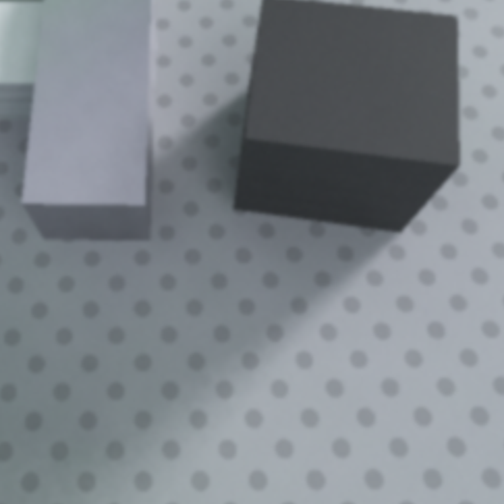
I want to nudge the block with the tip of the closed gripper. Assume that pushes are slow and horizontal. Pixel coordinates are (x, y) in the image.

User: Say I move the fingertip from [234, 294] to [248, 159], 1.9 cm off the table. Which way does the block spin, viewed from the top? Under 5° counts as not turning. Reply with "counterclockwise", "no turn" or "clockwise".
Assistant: clockwise
